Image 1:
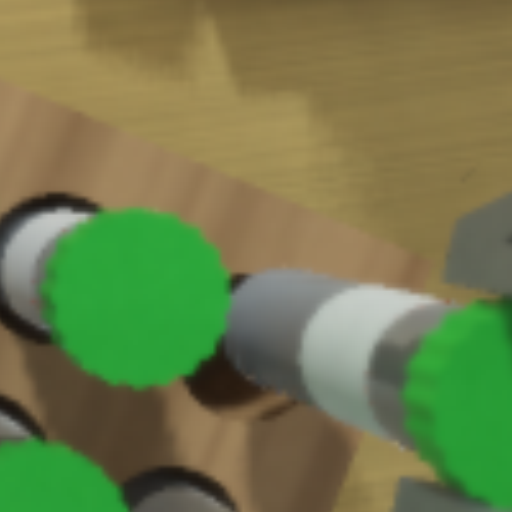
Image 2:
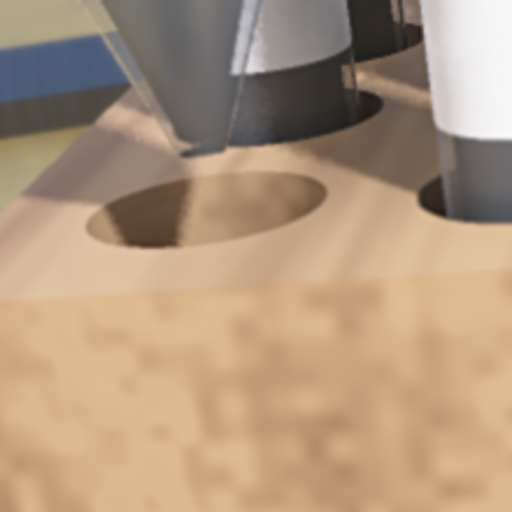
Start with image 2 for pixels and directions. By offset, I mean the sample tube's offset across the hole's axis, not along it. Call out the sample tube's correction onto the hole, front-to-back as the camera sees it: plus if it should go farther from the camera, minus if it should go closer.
+2.5 mm

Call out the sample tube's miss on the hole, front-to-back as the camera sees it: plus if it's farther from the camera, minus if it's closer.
-2.5 mm
